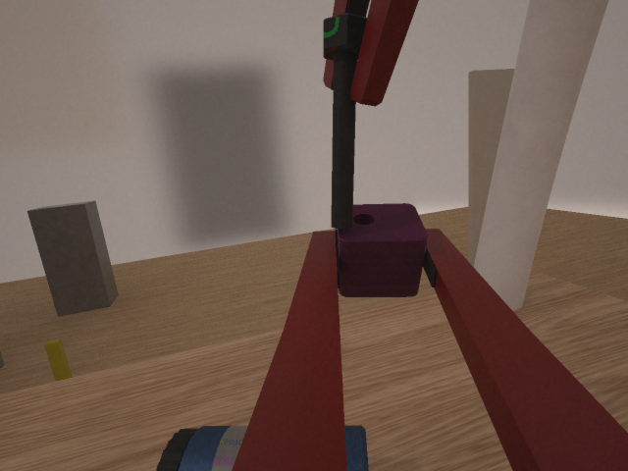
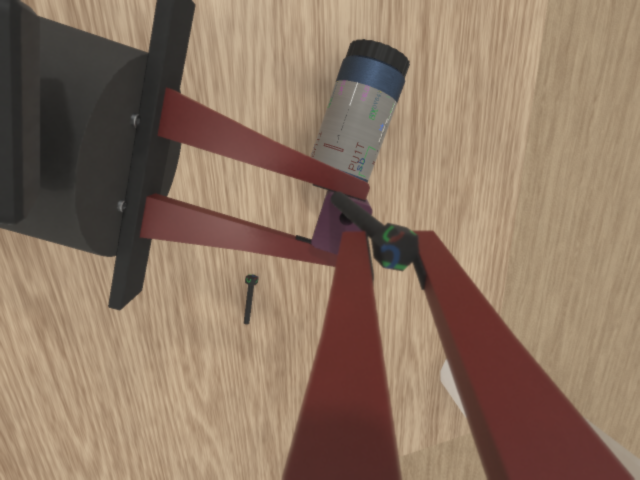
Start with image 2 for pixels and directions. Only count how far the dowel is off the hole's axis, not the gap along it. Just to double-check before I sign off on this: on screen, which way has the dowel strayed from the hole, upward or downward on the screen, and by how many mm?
Upward, 8.4 mm

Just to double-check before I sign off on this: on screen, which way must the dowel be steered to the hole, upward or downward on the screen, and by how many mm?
Downward, 8.4 mm

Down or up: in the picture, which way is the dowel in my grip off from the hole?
up

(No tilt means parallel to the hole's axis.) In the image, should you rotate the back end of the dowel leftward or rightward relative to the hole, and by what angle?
Leftward, 20.2°

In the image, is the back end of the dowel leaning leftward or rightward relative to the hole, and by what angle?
Rightward, 20.2°

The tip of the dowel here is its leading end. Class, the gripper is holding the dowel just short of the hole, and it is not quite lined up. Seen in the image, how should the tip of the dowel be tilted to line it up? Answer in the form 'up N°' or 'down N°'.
down 8.2°

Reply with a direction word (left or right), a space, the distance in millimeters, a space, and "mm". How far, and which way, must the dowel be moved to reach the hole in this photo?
right 4.1 mm
